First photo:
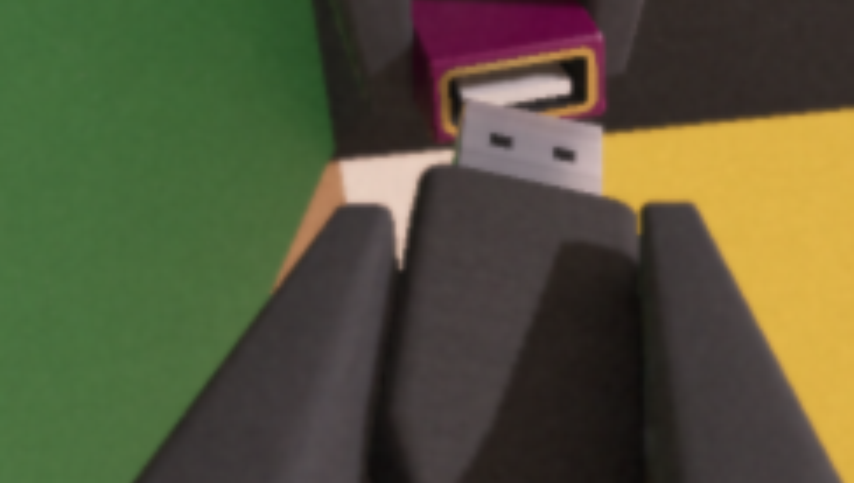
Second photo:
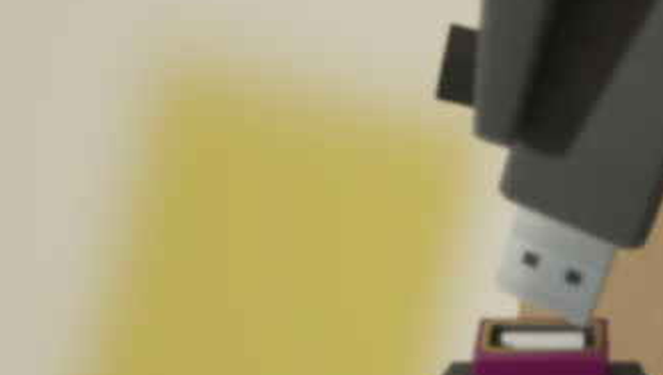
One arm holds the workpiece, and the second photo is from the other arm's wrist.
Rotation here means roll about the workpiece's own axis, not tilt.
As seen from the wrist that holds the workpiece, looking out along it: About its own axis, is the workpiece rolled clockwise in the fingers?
Yes

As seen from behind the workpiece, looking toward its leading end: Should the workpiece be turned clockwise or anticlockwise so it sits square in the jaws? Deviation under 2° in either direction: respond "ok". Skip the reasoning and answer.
Anticlockwise

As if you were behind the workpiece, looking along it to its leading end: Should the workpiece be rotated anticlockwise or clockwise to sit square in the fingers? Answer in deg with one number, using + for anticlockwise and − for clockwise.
15.1

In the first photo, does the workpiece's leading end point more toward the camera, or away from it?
Away
